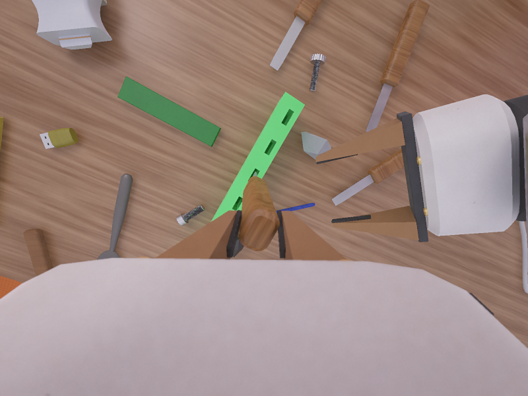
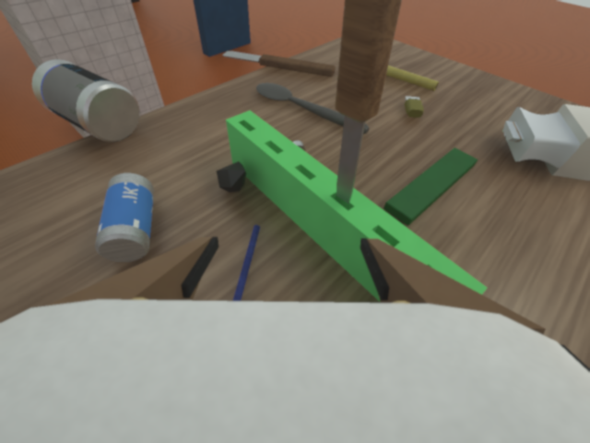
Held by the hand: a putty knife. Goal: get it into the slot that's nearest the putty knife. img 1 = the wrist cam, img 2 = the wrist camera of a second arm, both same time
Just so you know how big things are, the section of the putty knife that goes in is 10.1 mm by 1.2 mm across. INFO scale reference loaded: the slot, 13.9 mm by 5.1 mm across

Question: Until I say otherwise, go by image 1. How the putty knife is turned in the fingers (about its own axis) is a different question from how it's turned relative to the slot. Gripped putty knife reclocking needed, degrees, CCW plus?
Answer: +28°
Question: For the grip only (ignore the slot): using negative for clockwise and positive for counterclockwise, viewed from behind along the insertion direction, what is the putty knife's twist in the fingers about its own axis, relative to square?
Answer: -28°
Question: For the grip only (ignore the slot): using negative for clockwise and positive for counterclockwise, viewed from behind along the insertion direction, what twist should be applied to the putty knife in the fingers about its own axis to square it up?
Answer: 28°
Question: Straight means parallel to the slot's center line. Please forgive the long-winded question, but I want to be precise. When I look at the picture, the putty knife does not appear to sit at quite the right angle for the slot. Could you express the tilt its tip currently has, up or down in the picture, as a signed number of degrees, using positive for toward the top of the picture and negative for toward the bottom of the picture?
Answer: +3°
